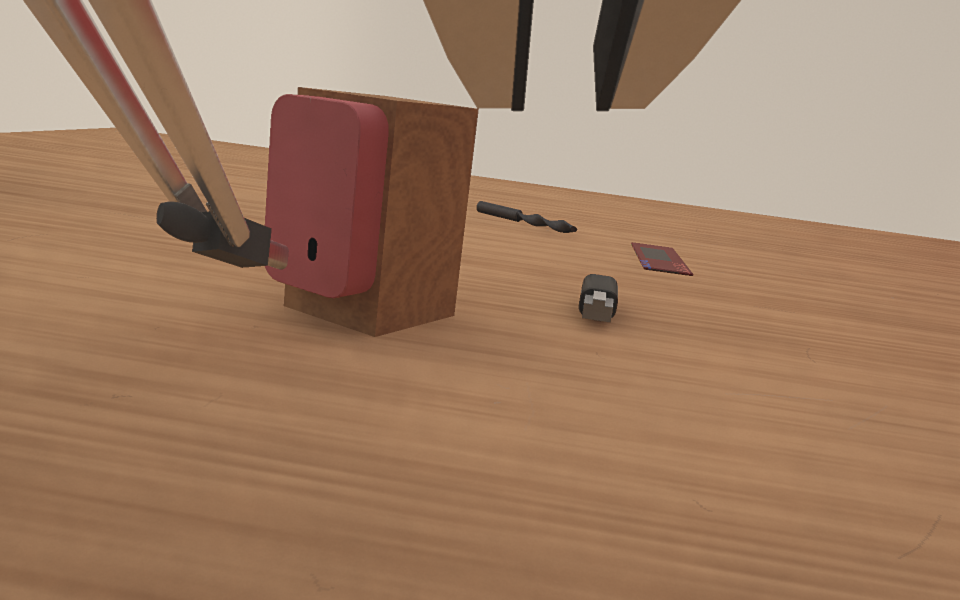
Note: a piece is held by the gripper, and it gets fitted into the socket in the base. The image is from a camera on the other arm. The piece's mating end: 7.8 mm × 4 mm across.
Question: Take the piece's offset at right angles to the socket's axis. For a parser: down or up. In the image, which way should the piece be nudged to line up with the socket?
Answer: up

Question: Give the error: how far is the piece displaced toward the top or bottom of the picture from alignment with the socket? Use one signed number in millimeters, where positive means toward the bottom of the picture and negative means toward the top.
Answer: +1.5 mm

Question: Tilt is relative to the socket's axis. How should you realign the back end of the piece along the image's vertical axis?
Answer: Tilt it down

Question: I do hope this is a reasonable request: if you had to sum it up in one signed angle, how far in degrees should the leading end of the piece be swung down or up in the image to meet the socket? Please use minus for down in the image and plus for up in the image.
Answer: +19.0°

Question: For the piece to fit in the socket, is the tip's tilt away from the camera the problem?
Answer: Yes

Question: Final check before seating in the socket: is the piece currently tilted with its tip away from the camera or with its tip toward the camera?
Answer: It is tilted with its tip 6.8° away from the camera.

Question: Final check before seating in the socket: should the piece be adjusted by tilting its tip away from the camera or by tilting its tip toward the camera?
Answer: It should be adjusted by tilting its tip 6.8° toward the camera.

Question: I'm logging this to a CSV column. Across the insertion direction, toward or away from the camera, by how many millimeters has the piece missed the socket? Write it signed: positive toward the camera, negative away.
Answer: 6.3

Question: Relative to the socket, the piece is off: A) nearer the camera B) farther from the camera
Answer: A

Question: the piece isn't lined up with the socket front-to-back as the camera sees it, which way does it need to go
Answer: back, away from the camera

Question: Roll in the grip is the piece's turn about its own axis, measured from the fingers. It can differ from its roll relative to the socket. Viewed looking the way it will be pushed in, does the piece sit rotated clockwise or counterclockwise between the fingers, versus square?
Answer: counterclockwise

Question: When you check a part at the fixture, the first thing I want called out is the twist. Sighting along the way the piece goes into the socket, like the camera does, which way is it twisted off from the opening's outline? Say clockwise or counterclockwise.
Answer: counterclockwise

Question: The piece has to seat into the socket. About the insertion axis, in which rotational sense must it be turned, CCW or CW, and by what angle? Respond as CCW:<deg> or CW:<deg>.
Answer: CW:16.5
